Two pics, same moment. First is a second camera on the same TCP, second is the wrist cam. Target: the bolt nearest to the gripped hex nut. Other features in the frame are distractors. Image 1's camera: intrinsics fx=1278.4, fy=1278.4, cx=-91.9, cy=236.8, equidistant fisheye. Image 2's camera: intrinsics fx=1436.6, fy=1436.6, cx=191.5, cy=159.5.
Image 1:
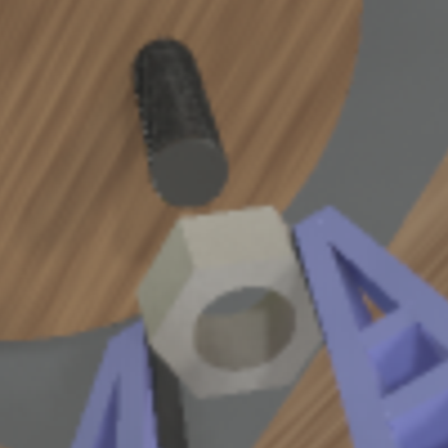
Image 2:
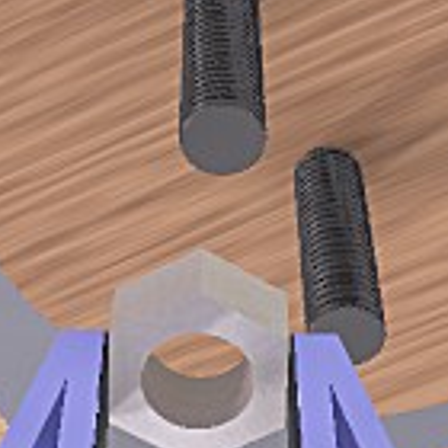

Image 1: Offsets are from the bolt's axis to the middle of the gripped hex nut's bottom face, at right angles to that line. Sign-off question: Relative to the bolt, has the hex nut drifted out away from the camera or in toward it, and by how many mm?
In toward the camera, 2.9 mm
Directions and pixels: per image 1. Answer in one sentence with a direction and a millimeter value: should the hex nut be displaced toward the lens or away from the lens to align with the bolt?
It should be displaced 2.9 mm away from the lens.
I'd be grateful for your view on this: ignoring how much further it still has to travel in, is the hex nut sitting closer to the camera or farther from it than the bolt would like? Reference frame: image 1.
closer
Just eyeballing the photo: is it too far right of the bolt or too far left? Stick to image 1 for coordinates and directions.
It's too far right.
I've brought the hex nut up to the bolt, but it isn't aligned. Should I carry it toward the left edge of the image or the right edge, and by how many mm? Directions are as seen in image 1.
The left edge, 1.3 mm
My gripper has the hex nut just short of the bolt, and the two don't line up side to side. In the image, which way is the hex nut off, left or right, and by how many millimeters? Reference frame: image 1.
Right, 1.3 mm
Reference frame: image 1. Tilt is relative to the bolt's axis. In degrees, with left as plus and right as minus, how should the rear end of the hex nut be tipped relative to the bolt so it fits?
+4°
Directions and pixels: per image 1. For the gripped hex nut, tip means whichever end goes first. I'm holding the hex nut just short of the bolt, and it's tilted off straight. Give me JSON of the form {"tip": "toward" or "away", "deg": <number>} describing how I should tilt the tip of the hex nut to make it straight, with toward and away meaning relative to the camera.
{"tip": "away", "deg": 8}
